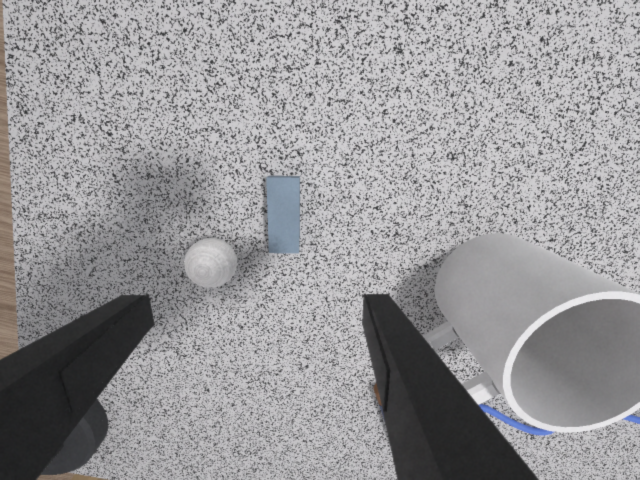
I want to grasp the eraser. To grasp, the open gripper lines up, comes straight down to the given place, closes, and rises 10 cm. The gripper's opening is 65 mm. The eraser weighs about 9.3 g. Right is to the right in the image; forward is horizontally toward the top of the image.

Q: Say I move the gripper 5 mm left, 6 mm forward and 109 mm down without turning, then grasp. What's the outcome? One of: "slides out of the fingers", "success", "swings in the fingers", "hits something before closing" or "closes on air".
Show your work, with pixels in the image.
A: Open fingertips: [231, 213] and [331, 213]
Their height above the table: 14 mm
Way in: clear.
Between the pads: nothing. They close 3 mm short of it.
Answer: closes on air
